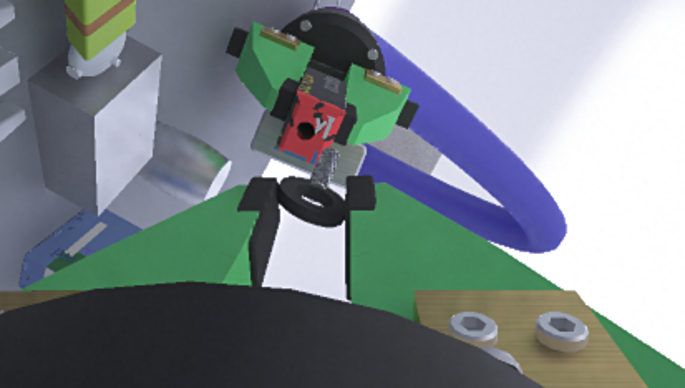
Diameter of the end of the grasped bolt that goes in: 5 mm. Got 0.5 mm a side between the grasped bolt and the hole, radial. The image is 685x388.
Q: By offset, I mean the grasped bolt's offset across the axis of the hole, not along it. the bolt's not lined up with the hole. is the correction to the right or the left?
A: to the left
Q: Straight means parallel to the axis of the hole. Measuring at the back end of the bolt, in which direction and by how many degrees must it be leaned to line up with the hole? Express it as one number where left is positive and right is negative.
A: -5°
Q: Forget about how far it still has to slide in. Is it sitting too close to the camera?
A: Yes
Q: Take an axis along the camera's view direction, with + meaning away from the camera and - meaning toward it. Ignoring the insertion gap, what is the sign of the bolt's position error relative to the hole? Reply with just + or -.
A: -
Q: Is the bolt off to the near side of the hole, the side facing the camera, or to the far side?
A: near
